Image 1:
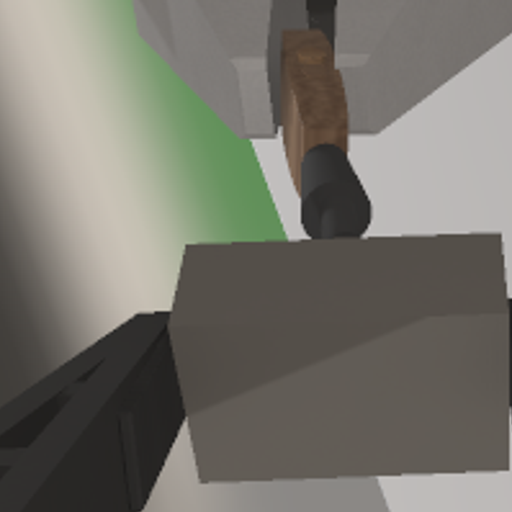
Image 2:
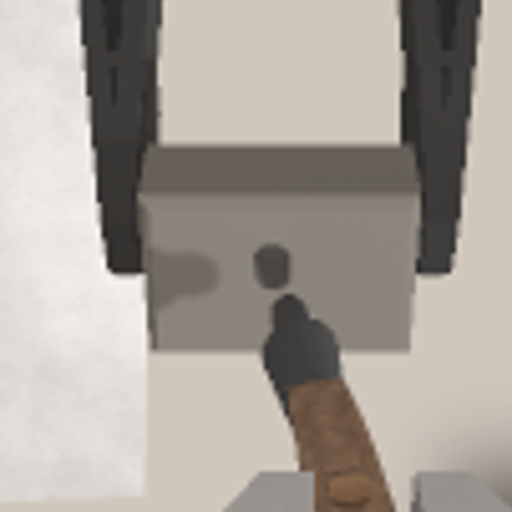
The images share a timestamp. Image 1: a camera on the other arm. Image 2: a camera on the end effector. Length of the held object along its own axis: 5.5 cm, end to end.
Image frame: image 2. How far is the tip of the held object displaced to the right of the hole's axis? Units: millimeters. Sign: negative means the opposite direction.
2.0

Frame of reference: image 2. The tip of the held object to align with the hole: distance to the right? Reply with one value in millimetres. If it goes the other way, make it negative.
-2.0

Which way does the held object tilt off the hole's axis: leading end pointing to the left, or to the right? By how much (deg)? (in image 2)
9 degrees left

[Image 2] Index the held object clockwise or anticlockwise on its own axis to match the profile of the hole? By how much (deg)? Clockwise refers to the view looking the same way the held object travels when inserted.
7 degrees clockwise

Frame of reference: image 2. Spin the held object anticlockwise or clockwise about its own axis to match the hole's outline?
Clockwise

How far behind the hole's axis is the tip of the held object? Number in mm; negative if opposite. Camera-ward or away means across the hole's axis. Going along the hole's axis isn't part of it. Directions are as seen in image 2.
0.2

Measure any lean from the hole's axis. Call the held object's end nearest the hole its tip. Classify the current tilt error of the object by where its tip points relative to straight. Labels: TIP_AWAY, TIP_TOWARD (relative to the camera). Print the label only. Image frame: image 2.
TIP_TOWARD

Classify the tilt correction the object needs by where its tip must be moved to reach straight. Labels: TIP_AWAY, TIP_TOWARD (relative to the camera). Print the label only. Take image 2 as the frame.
TIP_AWAY
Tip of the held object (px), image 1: [344, 249]
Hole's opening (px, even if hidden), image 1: [359, 297]
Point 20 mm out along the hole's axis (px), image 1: [363, 203]
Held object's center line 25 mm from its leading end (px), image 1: [322, 153]
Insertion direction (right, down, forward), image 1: [0.03, 0.63, -0.77]
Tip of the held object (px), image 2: [288, 312]
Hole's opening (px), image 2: [271, 268]
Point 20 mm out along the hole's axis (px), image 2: [270, 354]
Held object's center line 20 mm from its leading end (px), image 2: [317, 413]
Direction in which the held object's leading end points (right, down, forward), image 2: [-0.16, -0.68, 0.71]
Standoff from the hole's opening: 10.2 mm
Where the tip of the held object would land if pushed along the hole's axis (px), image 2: [287, 270]
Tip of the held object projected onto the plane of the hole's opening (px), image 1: [341, 300]
